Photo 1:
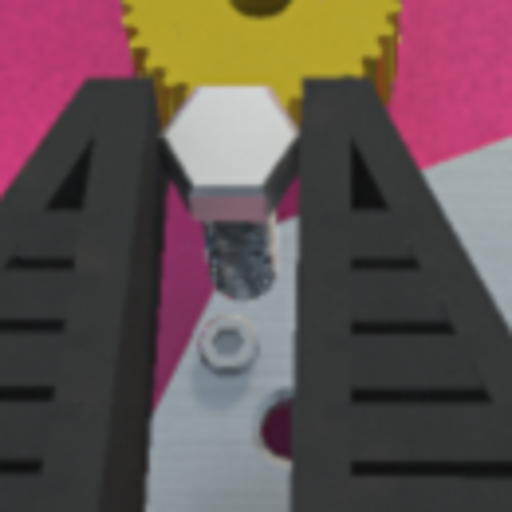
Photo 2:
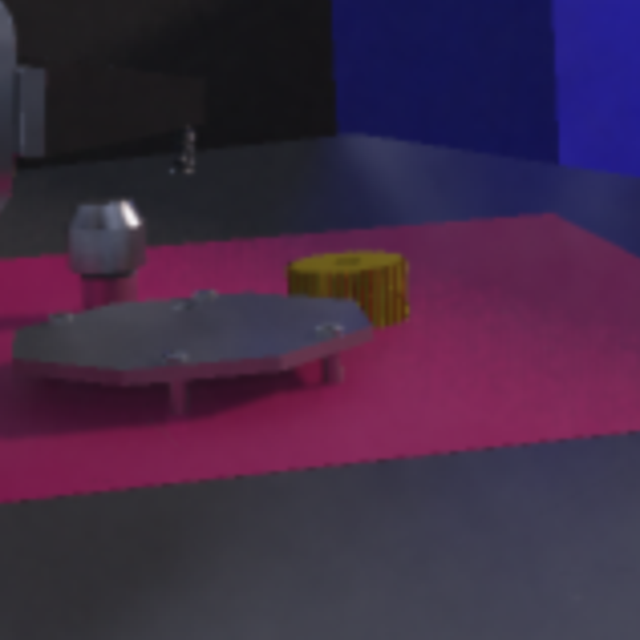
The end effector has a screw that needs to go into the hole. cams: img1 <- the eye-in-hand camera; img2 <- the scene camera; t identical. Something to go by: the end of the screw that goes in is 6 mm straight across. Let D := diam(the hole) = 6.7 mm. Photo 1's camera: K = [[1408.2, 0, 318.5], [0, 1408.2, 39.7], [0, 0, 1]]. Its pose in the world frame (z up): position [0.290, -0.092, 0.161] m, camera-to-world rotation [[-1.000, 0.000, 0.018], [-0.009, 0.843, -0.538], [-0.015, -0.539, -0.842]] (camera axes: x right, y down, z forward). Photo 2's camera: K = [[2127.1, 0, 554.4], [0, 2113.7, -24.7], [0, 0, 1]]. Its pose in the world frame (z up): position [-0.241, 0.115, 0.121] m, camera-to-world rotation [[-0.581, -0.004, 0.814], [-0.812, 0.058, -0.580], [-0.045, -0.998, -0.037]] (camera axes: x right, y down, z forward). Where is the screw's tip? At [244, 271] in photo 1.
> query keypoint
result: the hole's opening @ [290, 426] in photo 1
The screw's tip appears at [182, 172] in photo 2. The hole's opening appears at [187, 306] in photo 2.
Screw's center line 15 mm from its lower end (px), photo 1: [235, 185]
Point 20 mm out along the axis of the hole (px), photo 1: [284, 361]
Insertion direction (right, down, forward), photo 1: [0.02, 0.54, 0.84]
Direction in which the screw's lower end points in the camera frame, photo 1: [0.00, 0.57, 0.82]
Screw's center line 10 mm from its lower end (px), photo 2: [182, 137]
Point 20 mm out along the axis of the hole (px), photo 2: [183, 234]
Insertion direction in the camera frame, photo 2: [0.05, 1.00, 0.04]
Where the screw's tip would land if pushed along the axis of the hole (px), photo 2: [189, 304]
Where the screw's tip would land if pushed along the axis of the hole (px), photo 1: [264, 408]
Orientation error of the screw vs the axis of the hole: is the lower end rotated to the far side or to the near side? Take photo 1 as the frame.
Near side
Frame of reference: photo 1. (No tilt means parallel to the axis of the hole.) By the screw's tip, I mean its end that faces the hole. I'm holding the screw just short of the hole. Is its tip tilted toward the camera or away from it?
Toward the camera.
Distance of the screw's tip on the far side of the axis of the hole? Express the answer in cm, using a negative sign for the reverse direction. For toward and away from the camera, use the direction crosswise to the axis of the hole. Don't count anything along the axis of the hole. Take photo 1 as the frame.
0.23
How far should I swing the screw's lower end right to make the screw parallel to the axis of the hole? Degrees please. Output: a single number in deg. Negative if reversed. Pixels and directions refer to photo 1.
1
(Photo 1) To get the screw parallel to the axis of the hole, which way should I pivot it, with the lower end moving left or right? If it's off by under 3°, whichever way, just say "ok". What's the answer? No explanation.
ok
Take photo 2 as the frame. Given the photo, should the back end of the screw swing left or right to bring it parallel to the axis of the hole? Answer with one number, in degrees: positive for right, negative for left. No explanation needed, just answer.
-2
